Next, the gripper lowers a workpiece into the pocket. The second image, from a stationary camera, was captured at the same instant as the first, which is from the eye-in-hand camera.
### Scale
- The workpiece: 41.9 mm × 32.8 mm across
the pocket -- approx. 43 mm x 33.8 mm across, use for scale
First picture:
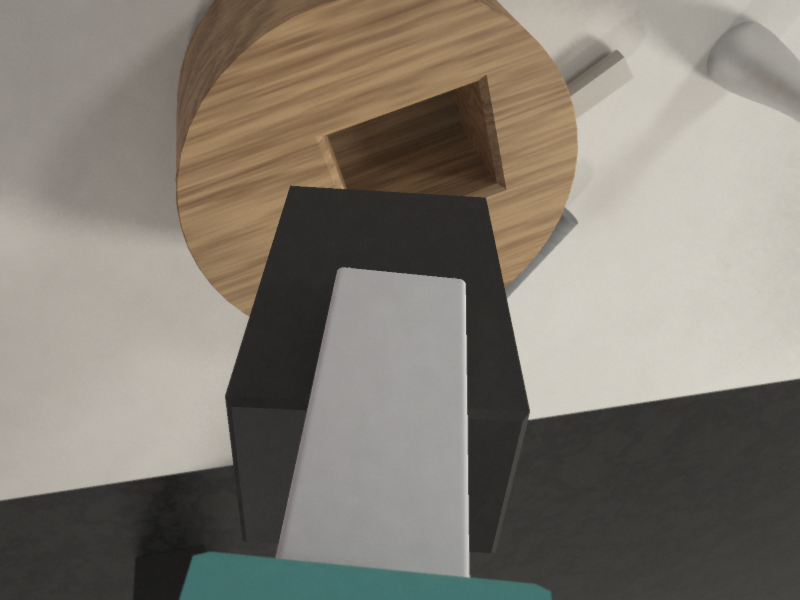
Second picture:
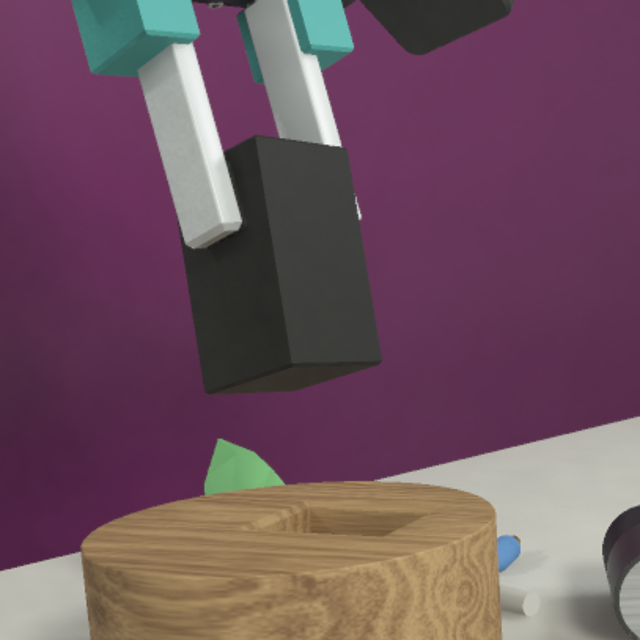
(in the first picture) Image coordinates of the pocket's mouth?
(417, 164)

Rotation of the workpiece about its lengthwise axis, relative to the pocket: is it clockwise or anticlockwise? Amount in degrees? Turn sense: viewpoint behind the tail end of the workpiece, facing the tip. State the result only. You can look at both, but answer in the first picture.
19° clockwise

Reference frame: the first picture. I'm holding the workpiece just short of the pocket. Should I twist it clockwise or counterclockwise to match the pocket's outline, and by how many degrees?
Counterclockwise, 19 degrees.

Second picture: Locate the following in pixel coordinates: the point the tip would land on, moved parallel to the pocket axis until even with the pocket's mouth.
(303, 510)

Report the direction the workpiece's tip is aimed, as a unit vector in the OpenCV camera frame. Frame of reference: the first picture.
[0.01, -0.59, 0.81]

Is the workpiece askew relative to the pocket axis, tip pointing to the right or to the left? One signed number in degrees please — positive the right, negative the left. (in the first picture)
11

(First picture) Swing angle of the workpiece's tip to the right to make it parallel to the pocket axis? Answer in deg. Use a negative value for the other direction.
-11

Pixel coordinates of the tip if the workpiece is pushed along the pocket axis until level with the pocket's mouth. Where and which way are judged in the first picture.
(353, 166)

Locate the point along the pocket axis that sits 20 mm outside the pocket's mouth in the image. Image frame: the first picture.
(437, 204)

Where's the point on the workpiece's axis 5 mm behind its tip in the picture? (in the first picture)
(384, 266)

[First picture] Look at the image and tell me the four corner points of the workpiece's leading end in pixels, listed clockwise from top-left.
(295, 188), (480, 199), (463, 312), (299, 303)

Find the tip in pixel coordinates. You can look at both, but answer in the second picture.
(293, 379)

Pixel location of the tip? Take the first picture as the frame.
(384, 254)

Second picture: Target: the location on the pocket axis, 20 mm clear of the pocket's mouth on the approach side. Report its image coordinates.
(337, 449)

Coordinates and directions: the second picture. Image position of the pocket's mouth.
(342, 517)

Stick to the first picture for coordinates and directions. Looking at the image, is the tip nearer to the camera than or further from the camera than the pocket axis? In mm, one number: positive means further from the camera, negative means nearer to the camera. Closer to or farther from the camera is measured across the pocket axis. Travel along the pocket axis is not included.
-8

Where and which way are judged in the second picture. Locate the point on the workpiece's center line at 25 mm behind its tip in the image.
(280, 296)

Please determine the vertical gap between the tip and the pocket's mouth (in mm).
39

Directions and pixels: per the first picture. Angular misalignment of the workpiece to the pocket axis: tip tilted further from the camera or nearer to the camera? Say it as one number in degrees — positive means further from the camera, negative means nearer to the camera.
11

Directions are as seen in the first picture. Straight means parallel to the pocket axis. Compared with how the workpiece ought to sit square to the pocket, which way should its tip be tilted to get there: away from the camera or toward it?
Toward it
